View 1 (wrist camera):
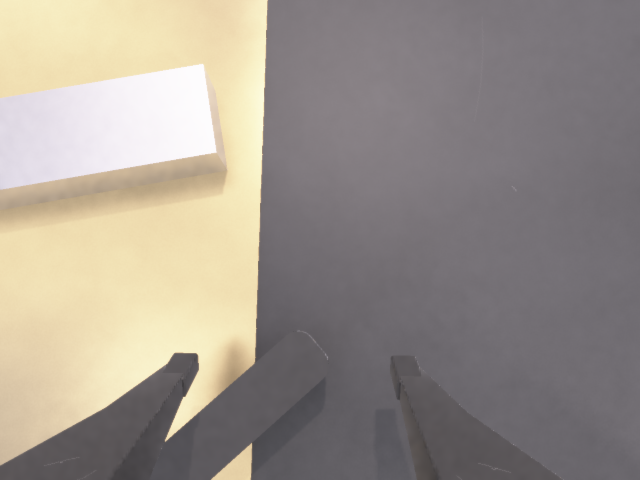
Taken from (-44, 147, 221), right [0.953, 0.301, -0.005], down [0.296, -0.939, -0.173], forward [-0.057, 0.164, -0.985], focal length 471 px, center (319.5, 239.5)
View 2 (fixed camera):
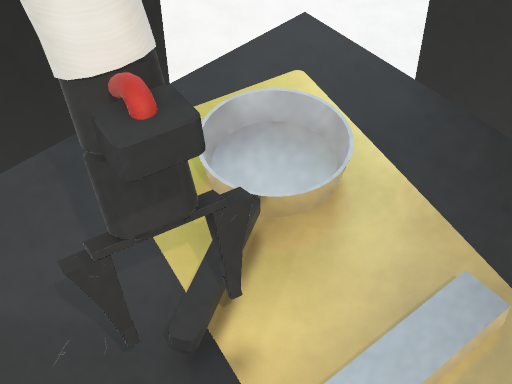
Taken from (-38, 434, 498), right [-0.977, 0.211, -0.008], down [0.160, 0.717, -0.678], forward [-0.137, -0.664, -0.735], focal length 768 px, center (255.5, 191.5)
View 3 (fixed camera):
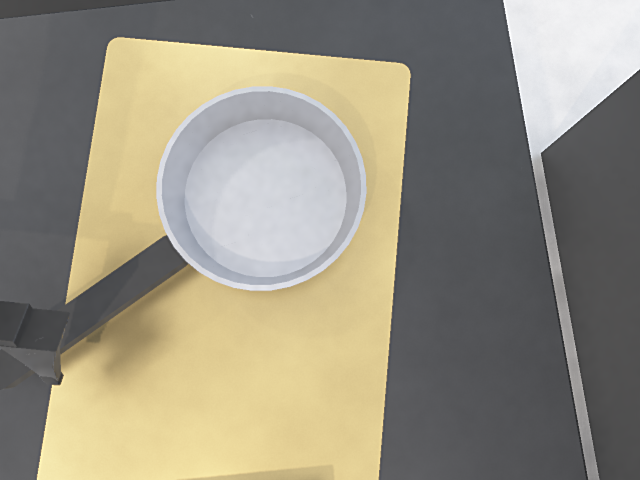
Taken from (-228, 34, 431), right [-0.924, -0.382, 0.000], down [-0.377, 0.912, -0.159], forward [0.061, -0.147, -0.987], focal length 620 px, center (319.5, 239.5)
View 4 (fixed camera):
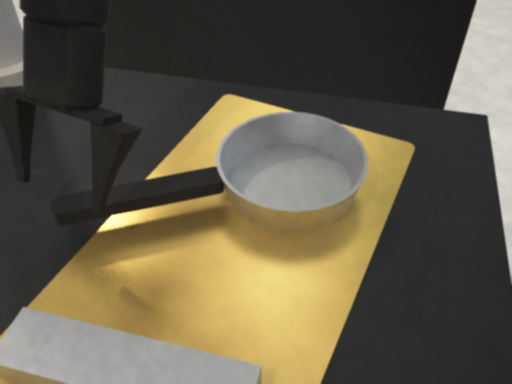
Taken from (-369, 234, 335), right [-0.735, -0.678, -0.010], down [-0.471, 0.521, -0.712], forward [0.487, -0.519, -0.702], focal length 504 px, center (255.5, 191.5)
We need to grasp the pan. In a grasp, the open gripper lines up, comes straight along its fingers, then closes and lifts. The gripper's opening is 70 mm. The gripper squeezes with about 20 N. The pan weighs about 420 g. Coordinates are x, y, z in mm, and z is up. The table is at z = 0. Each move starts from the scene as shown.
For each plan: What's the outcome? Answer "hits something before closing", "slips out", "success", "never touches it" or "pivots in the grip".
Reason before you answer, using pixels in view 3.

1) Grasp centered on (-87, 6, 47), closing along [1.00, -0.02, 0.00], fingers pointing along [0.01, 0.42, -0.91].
Open fingertips: (82, 189) and (181, 233)
Their height above the table: 47 mm
Way in: clear.
Between the pads: nothing. They close 12 mm short of it.
Answer: never touches it

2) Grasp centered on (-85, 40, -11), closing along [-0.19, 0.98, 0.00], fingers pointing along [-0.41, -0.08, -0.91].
Open fingertips: (120, 318) and (144, 222)
Their height above the table: -11 mm
Way in: a finger hits the pan at (62, 321).
Answer: hits something before closing
